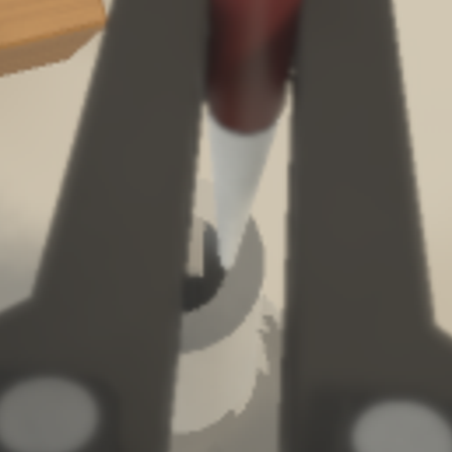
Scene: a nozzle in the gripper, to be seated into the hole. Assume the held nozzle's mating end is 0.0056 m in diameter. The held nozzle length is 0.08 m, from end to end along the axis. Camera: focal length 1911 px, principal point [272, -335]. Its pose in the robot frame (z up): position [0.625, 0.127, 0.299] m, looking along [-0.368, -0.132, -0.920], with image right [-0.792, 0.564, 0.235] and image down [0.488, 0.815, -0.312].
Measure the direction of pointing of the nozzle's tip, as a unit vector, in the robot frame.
[0.08, 0.39, -0.92]
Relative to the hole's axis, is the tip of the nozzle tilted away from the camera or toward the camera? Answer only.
Toward
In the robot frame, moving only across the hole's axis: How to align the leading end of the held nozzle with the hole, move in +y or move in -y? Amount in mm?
-y, 5 mm
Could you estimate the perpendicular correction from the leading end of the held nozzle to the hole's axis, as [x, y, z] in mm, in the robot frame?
[1.6, -4.8, -1.7]
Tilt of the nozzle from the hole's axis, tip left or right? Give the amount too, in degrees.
Left, 2°
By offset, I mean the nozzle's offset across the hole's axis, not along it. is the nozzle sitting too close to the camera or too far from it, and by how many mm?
too close to the camera, 3 mm
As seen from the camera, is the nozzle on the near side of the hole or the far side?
near
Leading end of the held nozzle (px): [227, 261]
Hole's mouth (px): [175, 262]
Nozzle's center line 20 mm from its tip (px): [239, 152]
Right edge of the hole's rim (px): [227, 262]
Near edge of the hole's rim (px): [174, 314]
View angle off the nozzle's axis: 23°
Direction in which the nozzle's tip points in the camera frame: [-0.06, 0.64, 0.76]
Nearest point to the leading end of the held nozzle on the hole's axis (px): [175, 224]
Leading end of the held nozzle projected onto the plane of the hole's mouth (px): [225, 298]
